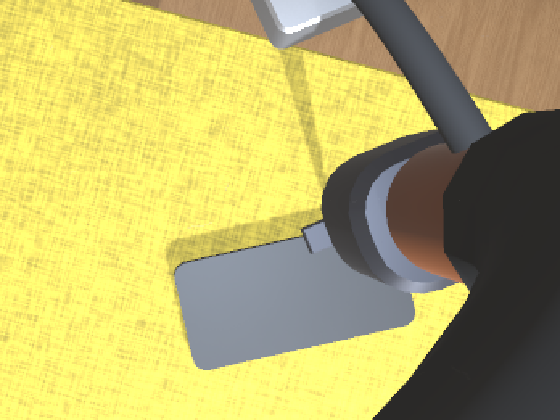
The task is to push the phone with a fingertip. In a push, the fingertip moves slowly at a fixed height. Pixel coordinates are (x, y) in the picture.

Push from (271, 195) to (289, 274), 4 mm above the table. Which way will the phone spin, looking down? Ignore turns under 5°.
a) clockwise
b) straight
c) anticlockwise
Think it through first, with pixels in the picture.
In the picture, it goes mostly down.
The center of mass is at (293, 293).
The push's line passes through the center of mass.
Pushing down, through the center of mass, slides it with almost no turn.
Answer: b
